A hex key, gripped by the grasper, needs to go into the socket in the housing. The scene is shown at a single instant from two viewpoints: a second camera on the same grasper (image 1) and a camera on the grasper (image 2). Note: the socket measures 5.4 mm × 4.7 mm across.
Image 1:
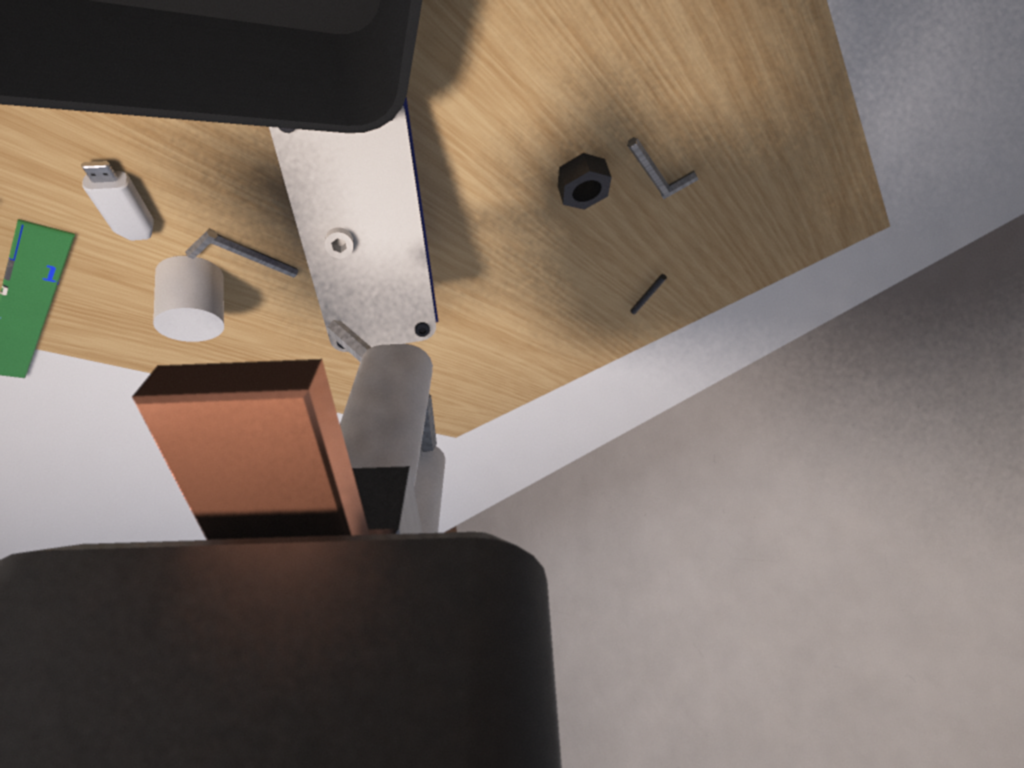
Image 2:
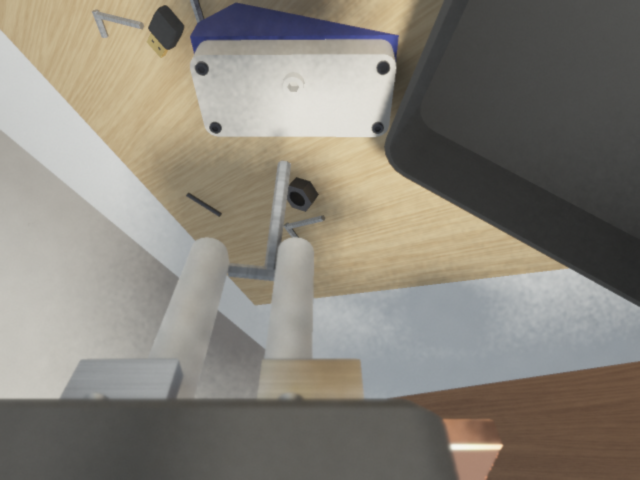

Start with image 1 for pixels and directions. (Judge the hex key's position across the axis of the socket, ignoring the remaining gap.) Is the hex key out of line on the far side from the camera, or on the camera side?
On the camera side, 0.8 mm.

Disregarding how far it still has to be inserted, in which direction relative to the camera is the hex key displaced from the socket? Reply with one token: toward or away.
toward

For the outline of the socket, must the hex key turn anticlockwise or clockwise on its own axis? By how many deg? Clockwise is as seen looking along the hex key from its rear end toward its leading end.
Anticlockwise, 1°

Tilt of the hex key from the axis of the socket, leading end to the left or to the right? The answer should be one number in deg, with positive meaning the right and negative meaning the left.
-30

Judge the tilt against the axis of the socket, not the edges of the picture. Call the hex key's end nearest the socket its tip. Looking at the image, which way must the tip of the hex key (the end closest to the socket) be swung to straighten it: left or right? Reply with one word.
right

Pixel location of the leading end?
(334, 326)

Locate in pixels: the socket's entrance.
(339, 245)

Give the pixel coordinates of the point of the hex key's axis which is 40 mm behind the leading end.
(422, 405)

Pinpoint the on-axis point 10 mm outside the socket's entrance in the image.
(338, 258)

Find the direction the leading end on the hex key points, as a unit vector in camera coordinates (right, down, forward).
[-0.66, -0.51, 0.56]

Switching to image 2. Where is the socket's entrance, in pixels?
(293, 87)

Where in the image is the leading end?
(284, 162)

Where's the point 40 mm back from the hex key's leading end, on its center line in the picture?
(270, 274)

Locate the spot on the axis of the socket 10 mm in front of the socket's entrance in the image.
(291, 98)

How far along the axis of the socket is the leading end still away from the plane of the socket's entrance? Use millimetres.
53.9 mm

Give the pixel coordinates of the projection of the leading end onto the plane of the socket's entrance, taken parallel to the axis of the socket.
(295, 86)

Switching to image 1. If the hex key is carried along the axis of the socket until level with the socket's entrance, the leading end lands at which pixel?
(338, 243)

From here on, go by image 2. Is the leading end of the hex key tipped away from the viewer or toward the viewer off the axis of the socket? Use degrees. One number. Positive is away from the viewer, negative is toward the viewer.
-30

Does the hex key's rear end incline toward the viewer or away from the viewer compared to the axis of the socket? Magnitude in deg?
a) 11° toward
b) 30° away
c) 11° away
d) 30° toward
b
